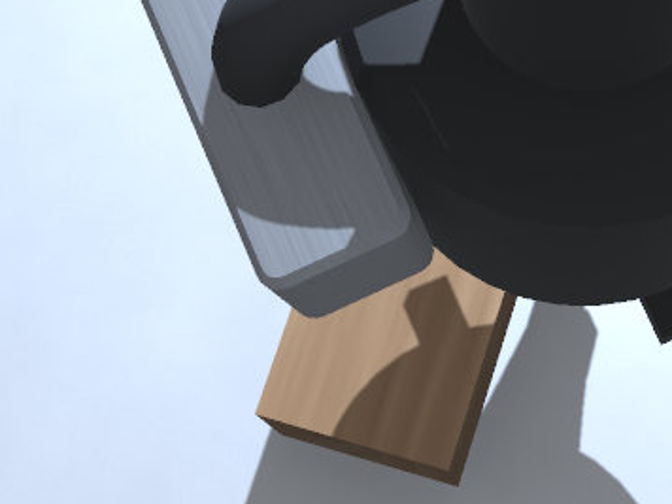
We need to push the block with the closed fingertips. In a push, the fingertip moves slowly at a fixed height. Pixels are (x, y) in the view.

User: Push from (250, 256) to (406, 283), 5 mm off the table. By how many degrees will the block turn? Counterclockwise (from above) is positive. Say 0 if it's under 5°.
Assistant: -31

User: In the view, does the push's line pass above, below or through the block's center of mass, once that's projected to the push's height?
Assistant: Above it

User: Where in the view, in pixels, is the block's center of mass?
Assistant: (396, 344)

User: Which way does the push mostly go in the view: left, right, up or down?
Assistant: right
